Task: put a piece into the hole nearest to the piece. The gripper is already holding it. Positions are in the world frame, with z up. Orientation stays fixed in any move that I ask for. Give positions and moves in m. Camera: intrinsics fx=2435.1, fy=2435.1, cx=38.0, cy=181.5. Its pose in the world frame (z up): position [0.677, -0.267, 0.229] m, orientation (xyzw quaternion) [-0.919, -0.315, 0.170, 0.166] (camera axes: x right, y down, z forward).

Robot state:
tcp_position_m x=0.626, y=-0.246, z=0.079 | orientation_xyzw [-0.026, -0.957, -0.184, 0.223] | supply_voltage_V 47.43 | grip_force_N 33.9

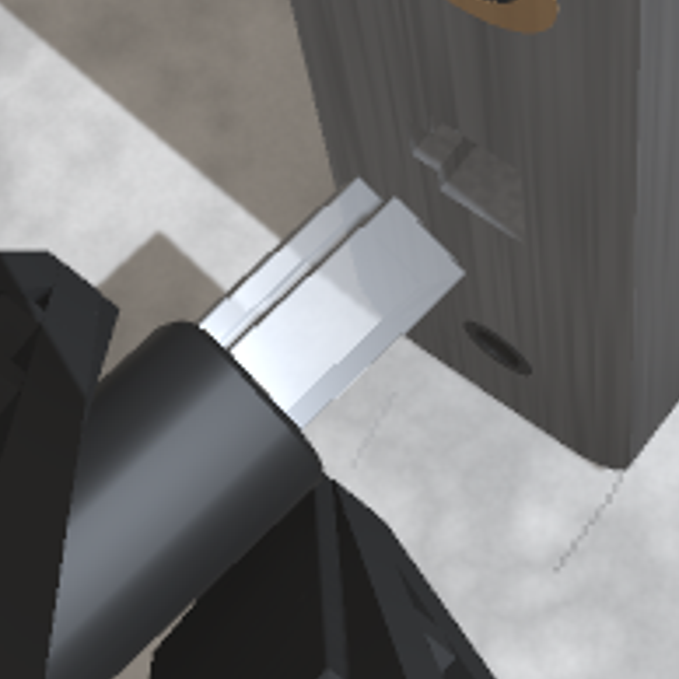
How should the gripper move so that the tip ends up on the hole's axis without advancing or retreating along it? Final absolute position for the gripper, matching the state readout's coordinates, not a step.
x=0.626, y=-0.246, z=0.074
